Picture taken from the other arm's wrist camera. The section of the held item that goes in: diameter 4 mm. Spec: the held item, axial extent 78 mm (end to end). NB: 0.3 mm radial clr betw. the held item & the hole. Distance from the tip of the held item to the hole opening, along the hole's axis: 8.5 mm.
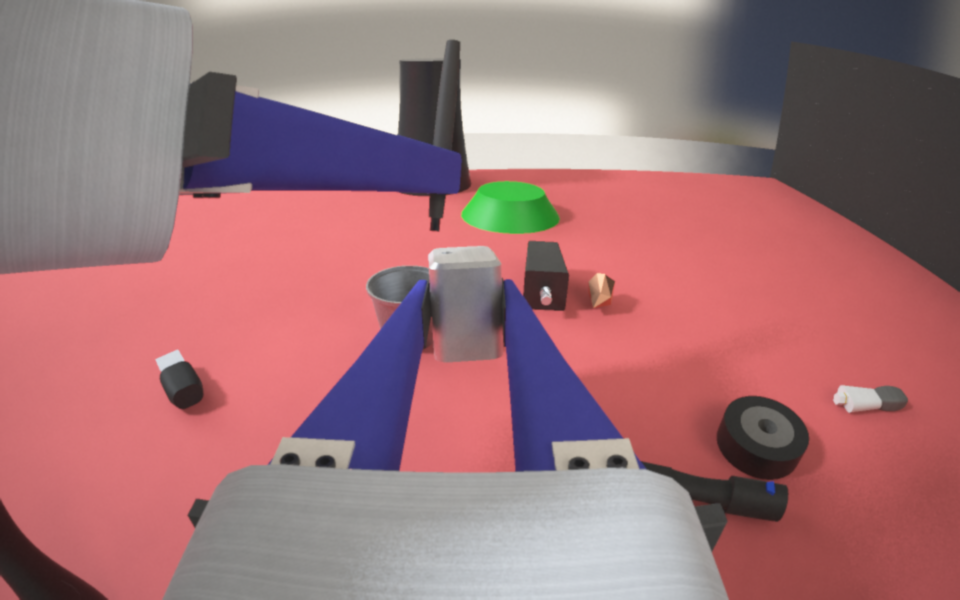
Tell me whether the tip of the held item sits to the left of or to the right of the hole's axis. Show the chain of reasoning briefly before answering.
Leading end at (434, 231), hole at (447, 252)
Gap along the axis ≈ 8.5 mm
Pushed straight in, it lands at (435, 252)
Its miss has a component of 11.4 px to the left
Scale that way ≈ 2.54 px/mm
Offset = 11.4 / 2.54 = 4.5 mm
Answer: left
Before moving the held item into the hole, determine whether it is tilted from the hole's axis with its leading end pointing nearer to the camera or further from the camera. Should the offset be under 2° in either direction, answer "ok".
nearer
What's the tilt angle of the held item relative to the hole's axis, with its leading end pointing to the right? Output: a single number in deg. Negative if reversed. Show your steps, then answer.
Leading end at (434, 231)
50 mm back along its center line: (446, 106)
If it were straight, that would be at (429, 103)
The difference has a component of 17.1 px to the right
At about 2.59 px/mm, that's 17.1 / 2.59 = 6.6 mm
Its back end leans asin(6.6 / 50) = 8° that way, so its leading end points to the left
Answer: -8
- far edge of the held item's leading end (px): (434, 231)
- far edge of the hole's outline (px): (446, 251)
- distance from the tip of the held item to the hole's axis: 4.7 mm
